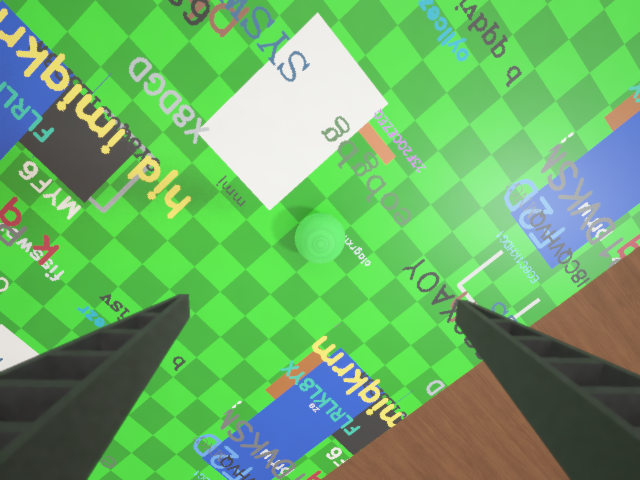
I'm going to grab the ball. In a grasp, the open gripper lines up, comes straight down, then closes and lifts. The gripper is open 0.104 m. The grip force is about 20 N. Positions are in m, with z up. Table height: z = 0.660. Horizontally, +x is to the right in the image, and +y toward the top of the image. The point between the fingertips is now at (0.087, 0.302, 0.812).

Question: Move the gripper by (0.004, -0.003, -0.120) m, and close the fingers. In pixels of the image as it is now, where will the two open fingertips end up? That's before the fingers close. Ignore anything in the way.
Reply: (252, 239) and (394, 243)

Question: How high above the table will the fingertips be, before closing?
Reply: 0.032 m

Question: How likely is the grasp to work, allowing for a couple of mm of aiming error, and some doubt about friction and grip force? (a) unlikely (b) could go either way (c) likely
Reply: a

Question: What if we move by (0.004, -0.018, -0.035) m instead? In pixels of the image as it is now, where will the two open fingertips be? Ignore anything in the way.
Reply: (225, 310) and (432, 314)

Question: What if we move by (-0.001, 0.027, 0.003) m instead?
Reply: (176, 240) and (464, 248)

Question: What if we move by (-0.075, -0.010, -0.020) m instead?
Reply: (35, 308) and (271, 312)

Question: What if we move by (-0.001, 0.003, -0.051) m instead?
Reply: (219, 259) and (414, 264)
